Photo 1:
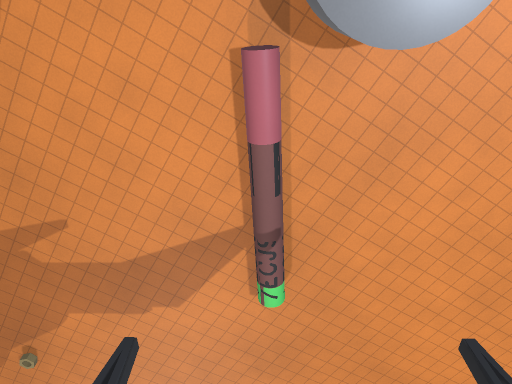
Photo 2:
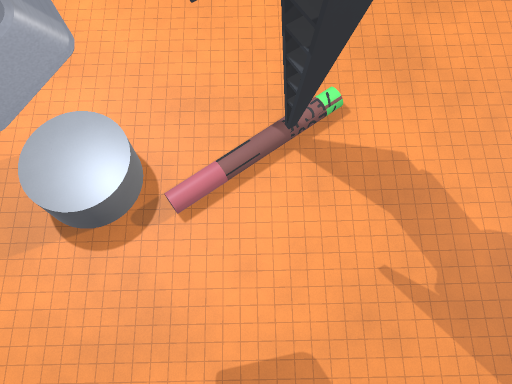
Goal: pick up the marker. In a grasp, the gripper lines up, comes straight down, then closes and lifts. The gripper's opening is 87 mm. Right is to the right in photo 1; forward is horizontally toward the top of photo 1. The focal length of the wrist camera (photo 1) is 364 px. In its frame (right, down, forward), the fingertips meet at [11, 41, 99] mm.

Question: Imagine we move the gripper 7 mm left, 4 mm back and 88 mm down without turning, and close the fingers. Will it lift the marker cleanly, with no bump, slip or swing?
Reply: No.

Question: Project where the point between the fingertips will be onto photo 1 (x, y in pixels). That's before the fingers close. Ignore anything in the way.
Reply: [267, 196]

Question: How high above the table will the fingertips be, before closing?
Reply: 14 mm
